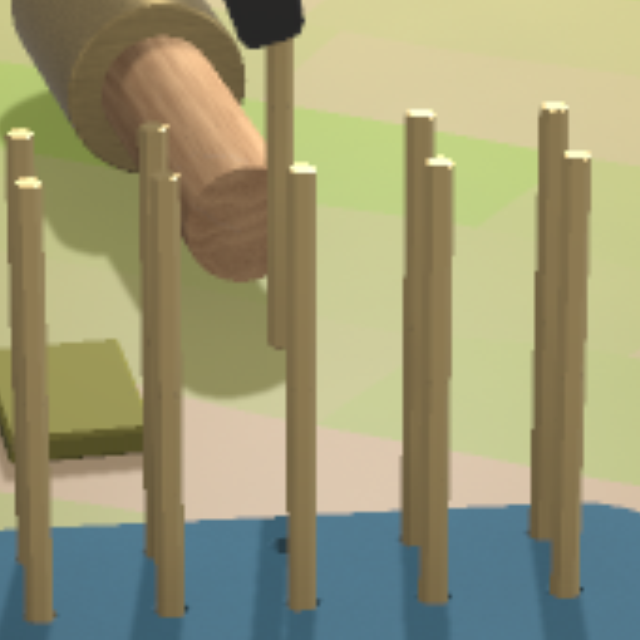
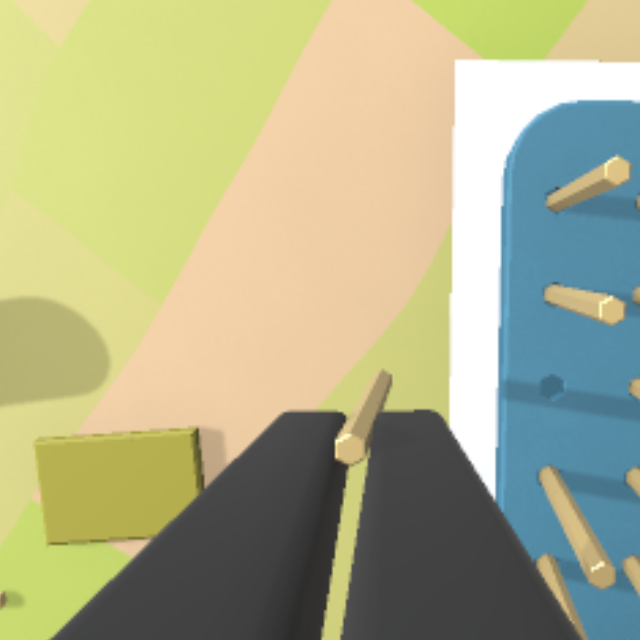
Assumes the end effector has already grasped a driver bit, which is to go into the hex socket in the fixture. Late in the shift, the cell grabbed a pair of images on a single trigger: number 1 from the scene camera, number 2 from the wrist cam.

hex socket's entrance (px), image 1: (286, 545)
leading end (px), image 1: (280, 345)
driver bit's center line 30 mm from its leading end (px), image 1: (279, 98)
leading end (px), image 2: (382, 379)
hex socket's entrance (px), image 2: (552, 387)
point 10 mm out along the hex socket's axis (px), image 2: (560, 396)
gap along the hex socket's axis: 12 mm
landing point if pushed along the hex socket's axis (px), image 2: (386, 370)
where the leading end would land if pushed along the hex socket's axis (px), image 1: (281, 443)
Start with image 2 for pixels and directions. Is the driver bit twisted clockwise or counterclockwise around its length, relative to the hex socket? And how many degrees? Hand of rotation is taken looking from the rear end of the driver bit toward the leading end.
Unclear from this view: somewhere between 10 degrees clockwise and 21 degrees counterclockwise. I'd look again from closer, or from another side.
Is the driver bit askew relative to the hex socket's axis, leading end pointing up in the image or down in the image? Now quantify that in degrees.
0 degrees
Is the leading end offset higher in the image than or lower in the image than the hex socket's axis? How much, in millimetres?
higher, 3 mm
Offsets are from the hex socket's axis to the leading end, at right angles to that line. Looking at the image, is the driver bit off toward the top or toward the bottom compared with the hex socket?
It's off toward the top of the image.
